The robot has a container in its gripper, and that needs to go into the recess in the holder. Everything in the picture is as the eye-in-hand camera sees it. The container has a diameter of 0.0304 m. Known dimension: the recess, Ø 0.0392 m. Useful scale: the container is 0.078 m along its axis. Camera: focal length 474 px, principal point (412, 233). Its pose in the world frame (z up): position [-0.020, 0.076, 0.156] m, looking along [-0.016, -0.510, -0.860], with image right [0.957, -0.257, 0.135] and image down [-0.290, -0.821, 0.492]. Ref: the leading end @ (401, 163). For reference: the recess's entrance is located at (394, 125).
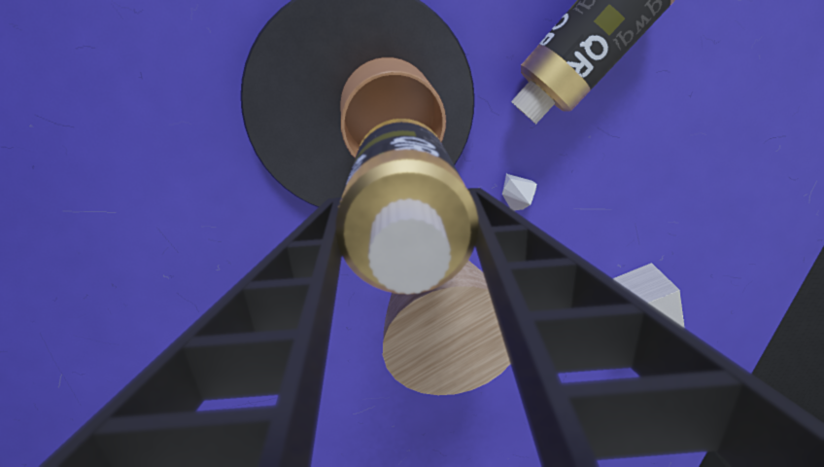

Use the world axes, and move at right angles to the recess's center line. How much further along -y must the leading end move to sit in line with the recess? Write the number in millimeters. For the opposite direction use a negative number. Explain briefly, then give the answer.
Move right ≈ 1.9 mm, along [1.00, 0.03, 0.00]
Move farther from the camera ≈ -2.6 mm, along [0.03, -1.00, 0.00]
y: 1.9 × 0.03 + -2.6 × -1.0 = 2.7 mm
=> -2.7

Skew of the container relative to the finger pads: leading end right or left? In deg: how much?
0°

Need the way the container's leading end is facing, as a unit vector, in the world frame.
[0.05, -0.17, -0.98]

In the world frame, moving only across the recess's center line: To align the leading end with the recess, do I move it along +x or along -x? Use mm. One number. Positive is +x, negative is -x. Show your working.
Move right ≈ 1.9 mm, along [1.00, 0.03, 0.00]
Move farther from the camera ≈ -2.6 mm, along [0.03, -1.00, 0.00]
x: 1.9 × 1.0 + -2.6 × 0.03 = 1.8 mm
=> +1.8

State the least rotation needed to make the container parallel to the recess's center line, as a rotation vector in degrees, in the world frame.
[10, 3, 0]

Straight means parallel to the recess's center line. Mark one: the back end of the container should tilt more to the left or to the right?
right

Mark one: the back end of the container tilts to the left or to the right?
left

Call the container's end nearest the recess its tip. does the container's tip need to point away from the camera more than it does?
no

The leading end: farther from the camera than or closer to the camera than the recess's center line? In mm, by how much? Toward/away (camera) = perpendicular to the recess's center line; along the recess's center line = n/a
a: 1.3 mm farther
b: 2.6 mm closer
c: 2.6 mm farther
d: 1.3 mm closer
c

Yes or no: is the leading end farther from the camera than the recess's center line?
Yes
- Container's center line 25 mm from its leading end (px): (403, 182)
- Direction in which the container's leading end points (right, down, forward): [-0.04, -0.36, 0.93]
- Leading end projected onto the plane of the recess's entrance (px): (391, 133)
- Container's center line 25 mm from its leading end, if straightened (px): (411, 194)
